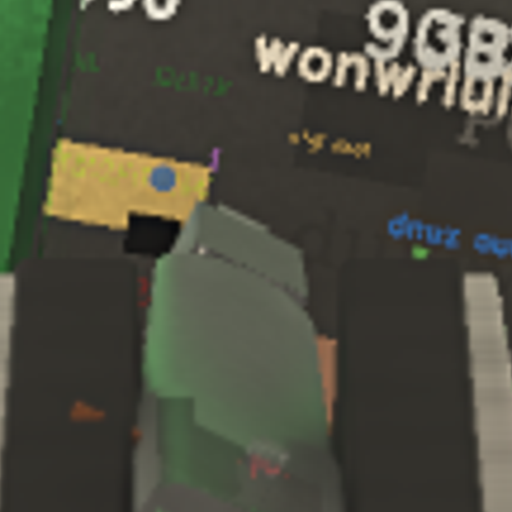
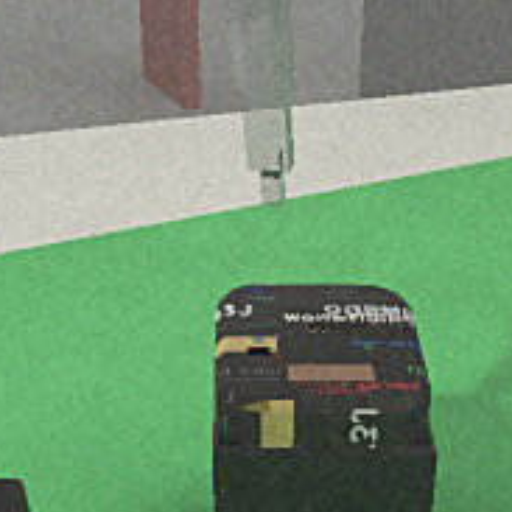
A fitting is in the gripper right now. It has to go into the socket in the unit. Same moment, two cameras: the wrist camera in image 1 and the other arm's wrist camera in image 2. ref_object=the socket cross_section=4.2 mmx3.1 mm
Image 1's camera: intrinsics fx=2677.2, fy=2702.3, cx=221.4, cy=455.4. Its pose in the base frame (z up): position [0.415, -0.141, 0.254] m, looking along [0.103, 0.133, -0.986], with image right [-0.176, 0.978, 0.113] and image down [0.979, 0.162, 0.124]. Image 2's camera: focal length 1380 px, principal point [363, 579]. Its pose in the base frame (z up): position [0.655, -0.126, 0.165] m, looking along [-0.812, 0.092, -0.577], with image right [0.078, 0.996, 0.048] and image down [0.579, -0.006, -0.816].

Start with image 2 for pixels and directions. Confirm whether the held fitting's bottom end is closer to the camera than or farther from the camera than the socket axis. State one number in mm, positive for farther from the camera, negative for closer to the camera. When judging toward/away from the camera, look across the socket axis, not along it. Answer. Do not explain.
1.9
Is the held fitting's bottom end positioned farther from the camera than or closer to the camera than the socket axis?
farther
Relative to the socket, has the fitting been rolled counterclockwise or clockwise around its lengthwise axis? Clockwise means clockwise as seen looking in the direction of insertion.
clockwise
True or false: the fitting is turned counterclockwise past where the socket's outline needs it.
False
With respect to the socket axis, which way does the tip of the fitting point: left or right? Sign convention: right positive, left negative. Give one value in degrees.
5
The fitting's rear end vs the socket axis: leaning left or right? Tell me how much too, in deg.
left, 5 degrees
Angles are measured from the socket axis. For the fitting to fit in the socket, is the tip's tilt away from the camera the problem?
Yes
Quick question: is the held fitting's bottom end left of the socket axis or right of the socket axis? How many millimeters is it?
right, 2.6 mm
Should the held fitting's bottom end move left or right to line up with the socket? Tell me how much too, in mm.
left, 2.6 mm
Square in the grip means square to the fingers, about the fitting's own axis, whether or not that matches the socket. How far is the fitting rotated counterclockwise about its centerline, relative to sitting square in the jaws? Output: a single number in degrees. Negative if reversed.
-26
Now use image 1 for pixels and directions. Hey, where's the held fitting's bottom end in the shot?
[233, 232]
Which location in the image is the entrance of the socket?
[152, 235]
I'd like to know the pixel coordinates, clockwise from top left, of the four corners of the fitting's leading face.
[217, 202], [267, 227], [249, 262], [200, 238]
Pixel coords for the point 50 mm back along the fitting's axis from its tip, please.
[238, 430]
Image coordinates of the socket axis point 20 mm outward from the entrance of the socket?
[178, 248]
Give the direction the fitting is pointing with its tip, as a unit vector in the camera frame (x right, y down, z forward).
[0.00, -0.27, 0.96]
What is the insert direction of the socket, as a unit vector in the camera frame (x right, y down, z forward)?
[-0.11, -0.12, 0.99]
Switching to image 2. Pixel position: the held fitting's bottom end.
[274, 204]
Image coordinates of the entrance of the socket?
[258, 351]
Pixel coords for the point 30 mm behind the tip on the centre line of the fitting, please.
[261, 36]
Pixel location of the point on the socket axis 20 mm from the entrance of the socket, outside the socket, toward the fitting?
[258, 248]
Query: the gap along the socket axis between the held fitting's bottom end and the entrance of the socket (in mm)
27.5 mm
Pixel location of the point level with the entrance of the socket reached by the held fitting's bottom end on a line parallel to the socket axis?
[272, 346]
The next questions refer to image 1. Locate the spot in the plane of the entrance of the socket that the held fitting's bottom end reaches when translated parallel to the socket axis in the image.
[191, 217]
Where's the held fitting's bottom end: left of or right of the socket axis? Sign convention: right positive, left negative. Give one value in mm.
2.9
